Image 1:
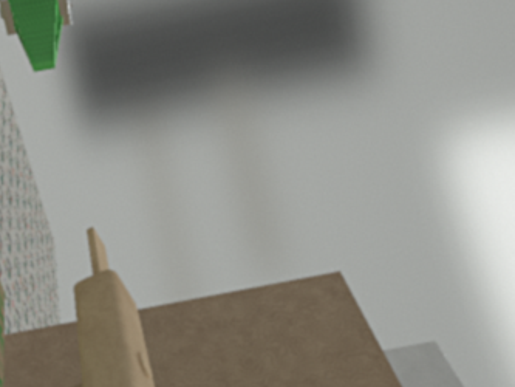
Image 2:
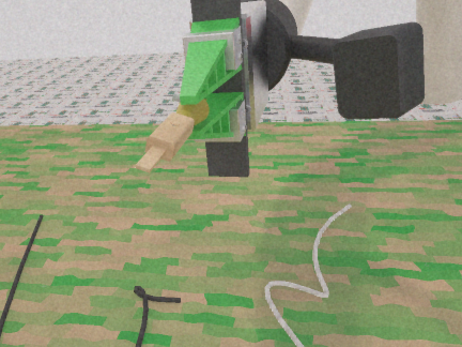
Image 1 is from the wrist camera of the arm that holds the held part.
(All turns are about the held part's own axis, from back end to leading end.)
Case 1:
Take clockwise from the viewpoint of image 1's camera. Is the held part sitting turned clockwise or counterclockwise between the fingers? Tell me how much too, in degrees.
counterclockwise, 19°
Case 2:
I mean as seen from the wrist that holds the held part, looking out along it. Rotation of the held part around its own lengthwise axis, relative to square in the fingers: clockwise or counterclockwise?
counterclockwise
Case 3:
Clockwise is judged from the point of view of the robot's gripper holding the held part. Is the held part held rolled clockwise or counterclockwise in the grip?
counterclockwise
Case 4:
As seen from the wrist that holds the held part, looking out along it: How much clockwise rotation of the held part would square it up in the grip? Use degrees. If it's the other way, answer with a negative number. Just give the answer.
19
